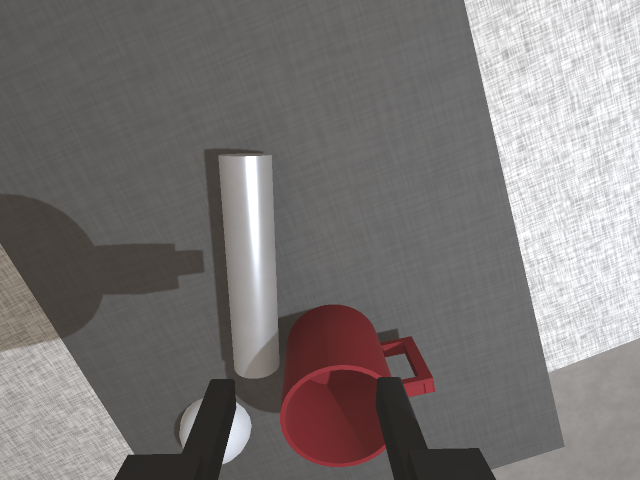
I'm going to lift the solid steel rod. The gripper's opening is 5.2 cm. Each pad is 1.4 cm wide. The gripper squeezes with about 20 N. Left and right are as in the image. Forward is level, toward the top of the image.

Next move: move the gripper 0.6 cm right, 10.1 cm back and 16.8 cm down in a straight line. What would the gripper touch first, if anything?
The mug
